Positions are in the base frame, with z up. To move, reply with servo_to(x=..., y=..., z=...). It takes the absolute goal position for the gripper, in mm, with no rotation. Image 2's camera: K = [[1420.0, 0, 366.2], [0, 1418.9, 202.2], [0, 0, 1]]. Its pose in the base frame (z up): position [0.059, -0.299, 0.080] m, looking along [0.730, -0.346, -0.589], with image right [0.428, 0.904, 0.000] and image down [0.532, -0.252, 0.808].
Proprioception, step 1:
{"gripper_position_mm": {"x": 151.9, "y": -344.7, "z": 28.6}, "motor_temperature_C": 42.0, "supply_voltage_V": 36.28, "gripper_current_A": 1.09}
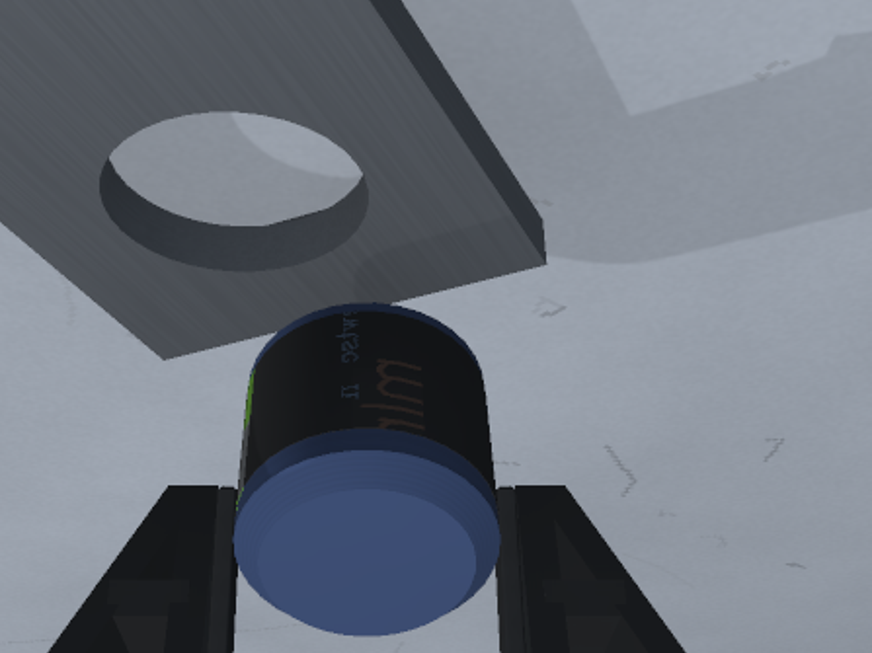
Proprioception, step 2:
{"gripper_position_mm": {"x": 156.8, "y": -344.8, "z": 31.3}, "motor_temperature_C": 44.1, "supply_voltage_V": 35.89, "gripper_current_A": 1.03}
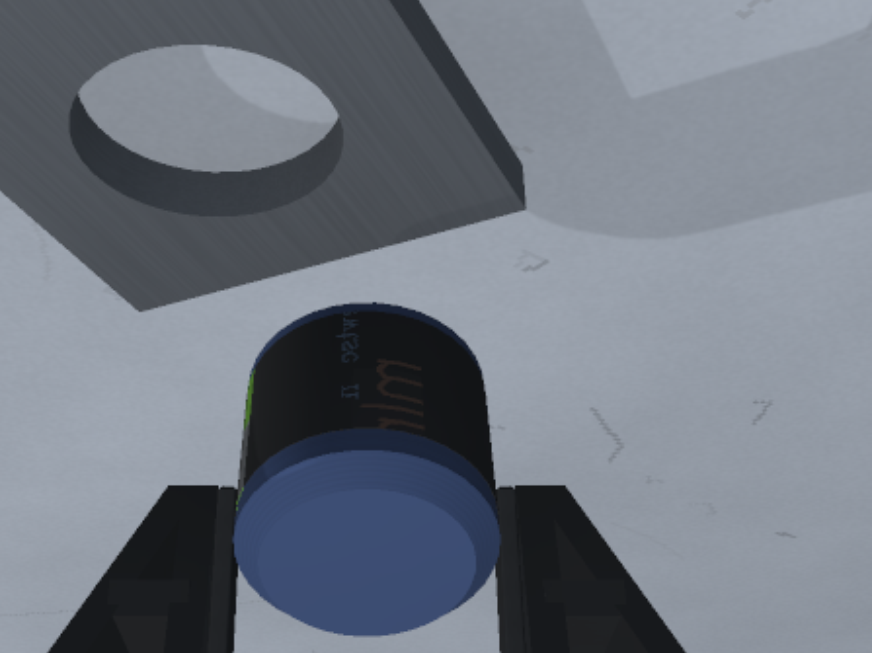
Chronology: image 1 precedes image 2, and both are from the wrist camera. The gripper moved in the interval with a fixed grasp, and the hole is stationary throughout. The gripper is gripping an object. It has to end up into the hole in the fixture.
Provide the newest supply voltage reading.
35.89 V
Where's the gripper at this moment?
{"x": 156.8, "y": -344.8, "z": 31.3}
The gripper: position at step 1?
{"x": 151.9, "y": -344.7, "z": 28.6}
